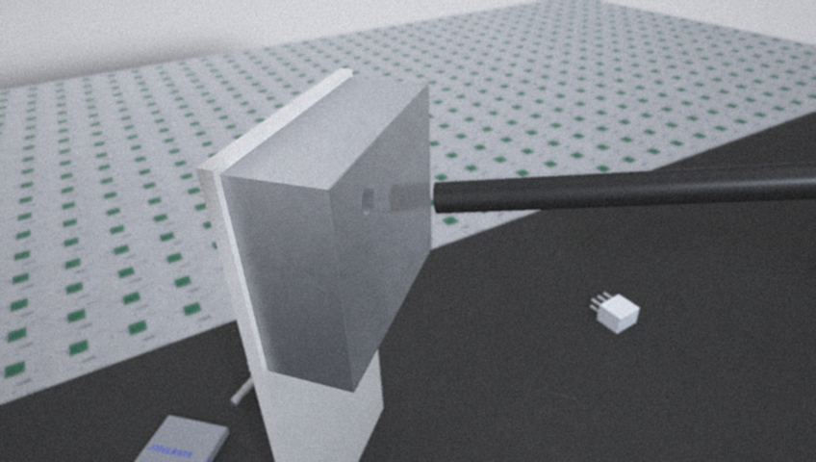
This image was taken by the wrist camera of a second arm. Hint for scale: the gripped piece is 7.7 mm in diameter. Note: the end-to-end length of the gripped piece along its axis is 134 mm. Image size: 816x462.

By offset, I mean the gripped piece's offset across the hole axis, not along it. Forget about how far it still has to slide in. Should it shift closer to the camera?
No
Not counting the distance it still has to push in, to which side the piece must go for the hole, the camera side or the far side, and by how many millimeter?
To the far side, 3.4 mm.
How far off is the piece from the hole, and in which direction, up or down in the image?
2.7 mm up
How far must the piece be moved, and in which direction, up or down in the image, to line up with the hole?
2.7 mm down
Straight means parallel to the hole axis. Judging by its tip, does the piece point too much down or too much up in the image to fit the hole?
down
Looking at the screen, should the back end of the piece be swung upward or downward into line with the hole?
downward
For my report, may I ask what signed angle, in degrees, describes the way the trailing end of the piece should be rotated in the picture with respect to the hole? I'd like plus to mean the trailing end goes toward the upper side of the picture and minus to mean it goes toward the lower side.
-10°
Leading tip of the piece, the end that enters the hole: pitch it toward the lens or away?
Away
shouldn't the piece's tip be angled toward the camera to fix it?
no
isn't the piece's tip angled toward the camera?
yes
